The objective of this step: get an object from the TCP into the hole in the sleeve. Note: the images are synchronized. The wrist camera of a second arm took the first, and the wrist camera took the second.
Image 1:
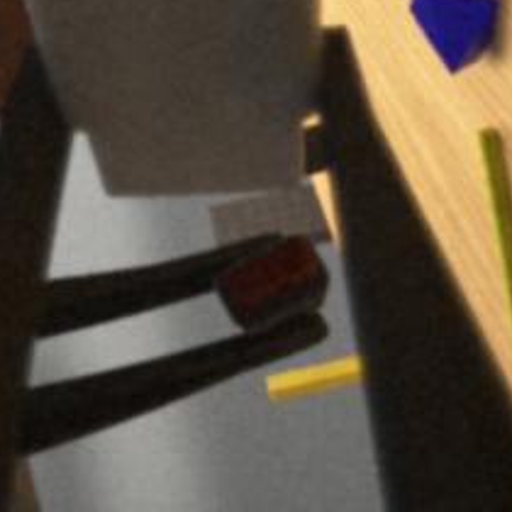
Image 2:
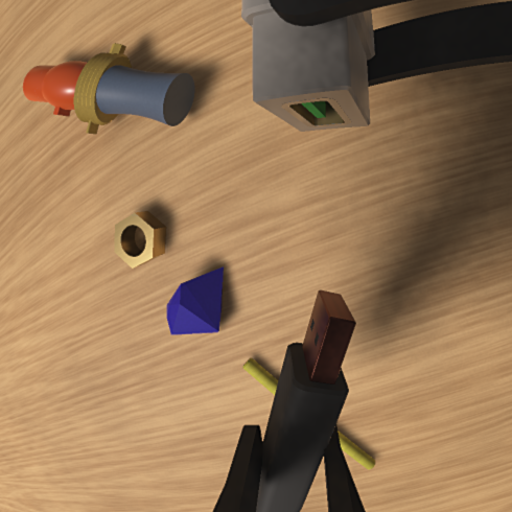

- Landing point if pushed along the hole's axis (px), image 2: (329, 123)
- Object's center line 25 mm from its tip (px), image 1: (274, 289)
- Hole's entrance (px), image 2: (319, 114)
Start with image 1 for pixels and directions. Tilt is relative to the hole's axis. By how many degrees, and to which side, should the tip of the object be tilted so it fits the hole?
3° to the right
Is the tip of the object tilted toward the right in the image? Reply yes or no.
no
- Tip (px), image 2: (336, 304)
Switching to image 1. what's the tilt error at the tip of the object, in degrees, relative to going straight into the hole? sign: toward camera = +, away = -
+19°
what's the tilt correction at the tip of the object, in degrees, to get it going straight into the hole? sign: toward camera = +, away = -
-19°
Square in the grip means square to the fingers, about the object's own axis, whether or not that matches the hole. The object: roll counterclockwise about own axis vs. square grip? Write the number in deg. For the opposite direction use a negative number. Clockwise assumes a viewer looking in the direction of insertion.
-6
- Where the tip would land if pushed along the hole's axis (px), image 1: (258, 145)
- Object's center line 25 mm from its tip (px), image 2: (300, 419)
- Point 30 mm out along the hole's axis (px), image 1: (224, 273)
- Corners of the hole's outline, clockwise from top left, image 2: (287, 104), (327, 99), (345, 122), (313, 125)
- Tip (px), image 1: (268, 270)
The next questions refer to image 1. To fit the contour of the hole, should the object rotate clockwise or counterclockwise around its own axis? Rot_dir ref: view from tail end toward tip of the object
Counterclockwise
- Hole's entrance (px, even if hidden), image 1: (203, 147)
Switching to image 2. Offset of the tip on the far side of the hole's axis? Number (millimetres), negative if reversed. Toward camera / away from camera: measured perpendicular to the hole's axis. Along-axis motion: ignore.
5.6
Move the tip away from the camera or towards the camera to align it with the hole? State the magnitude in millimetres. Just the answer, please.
5.6 mm towards
